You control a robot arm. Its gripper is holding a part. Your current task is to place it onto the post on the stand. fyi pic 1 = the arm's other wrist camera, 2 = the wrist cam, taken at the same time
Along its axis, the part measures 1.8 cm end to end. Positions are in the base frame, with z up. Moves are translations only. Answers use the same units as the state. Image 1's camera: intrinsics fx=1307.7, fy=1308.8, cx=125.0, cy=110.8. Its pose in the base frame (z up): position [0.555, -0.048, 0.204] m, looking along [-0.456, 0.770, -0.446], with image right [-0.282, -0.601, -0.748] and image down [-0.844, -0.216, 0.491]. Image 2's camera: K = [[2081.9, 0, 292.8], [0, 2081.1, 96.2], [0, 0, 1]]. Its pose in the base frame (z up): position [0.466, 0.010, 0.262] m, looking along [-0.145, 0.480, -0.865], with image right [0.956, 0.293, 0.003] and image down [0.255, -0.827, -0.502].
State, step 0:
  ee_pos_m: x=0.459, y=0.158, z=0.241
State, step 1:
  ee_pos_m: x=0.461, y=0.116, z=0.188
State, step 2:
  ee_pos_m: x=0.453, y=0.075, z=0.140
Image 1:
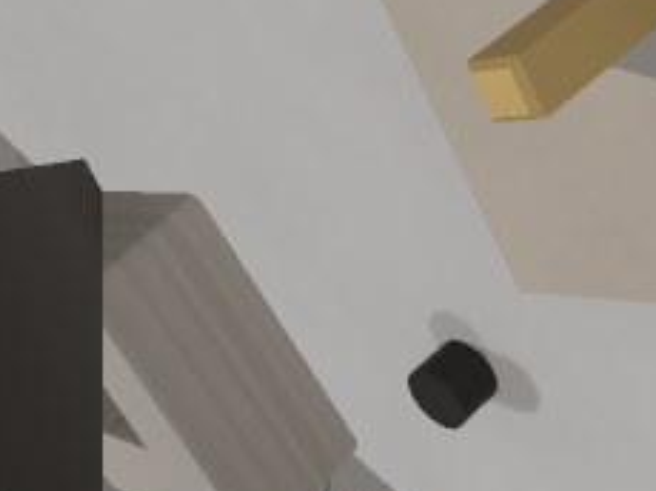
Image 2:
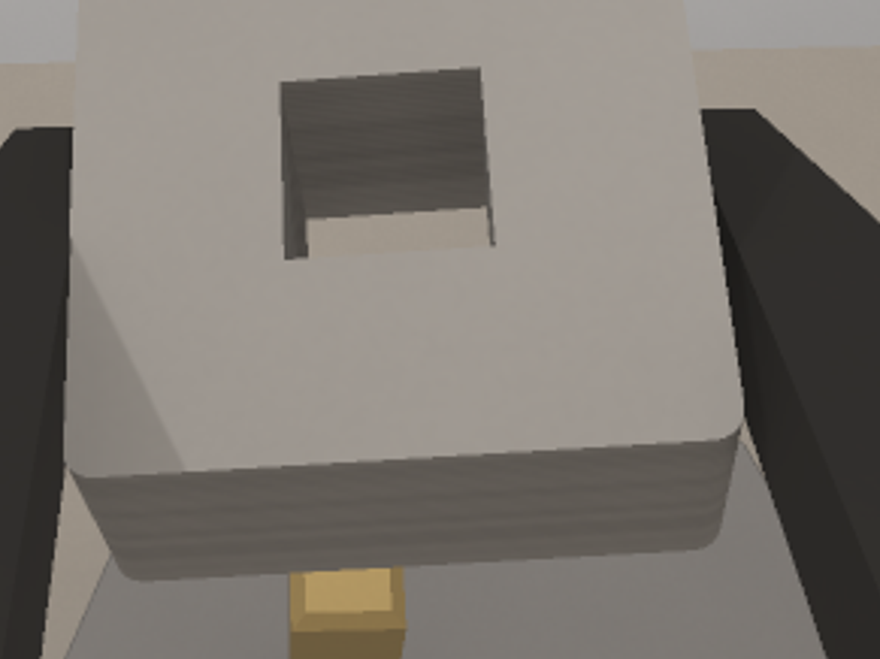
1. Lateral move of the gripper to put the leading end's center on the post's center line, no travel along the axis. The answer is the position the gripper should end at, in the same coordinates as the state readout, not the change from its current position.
x=0.451, y=0.074, z=0.140

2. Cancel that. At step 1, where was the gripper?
x=0.461, y=0.116, z=0.188
